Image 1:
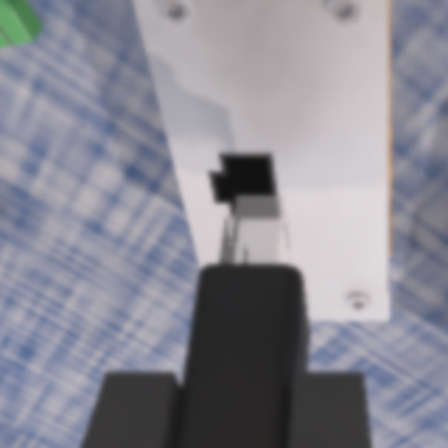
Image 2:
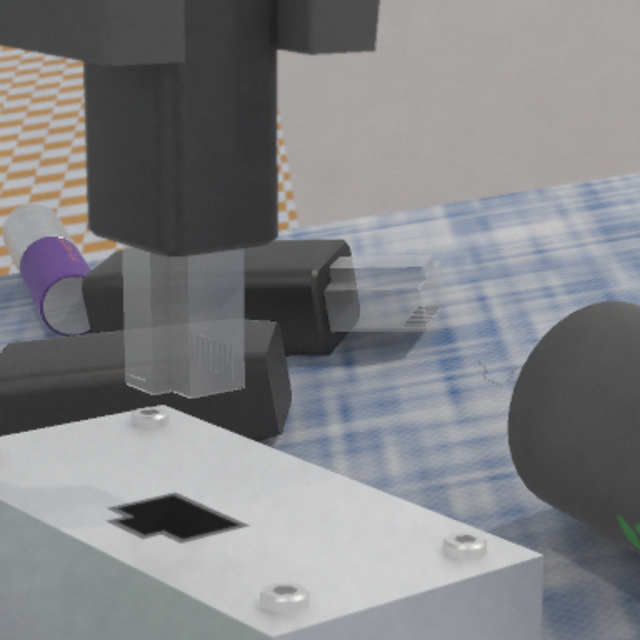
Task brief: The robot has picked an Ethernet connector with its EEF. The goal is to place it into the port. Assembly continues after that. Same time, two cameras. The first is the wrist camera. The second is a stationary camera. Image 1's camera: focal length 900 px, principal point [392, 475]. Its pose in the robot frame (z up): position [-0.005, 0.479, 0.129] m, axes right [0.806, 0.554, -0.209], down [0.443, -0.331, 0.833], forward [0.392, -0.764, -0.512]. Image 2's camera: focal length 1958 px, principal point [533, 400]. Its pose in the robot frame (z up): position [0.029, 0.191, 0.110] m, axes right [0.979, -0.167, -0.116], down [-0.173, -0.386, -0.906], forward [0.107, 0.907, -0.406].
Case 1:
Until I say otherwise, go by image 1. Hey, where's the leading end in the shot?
[265, 226]
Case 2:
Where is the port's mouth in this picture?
[251, 187]
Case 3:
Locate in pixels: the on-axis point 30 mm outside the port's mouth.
[233, 333]
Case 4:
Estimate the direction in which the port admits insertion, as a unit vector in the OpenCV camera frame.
[0.00, -0.85, 0.52]
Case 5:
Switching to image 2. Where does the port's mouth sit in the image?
[177, 517]
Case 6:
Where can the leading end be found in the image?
[185, 381]
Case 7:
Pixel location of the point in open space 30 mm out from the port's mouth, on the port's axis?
[173, 226]
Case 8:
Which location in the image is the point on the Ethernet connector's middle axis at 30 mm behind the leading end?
[180, 88]
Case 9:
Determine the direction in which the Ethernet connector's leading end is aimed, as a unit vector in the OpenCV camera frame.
[-0.03, 0.96, 0.27]
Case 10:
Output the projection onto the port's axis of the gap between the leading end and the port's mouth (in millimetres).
12.8 mm
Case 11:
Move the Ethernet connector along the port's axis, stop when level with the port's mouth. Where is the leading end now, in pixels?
[186, 500]
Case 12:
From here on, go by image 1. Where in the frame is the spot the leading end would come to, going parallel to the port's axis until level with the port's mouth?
[271, 167]
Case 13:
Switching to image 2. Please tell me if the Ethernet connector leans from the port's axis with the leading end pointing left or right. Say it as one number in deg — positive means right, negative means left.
0
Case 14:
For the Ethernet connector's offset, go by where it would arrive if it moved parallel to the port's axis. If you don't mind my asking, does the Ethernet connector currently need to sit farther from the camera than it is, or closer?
closer
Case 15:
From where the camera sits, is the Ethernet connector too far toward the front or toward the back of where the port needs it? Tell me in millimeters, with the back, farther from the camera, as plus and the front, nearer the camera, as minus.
+5.3 mm
